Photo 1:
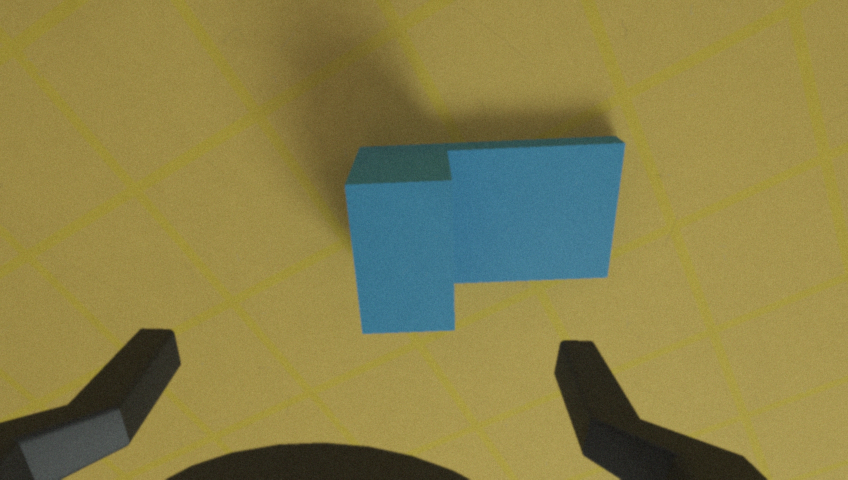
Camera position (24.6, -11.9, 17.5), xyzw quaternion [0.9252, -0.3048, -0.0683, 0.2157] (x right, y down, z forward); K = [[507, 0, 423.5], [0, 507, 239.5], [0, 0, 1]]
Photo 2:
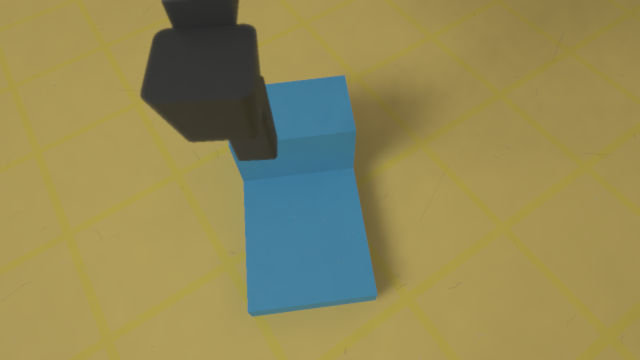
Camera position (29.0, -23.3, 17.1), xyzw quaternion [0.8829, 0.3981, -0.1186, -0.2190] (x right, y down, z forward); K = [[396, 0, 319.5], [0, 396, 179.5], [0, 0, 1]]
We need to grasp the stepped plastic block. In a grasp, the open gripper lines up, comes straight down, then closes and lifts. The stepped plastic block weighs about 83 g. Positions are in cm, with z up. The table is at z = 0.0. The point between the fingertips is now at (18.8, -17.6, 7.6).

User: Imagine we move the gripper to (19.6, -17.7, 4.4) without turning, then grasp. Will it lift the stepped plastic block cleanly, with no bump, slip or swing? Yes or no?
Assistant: No
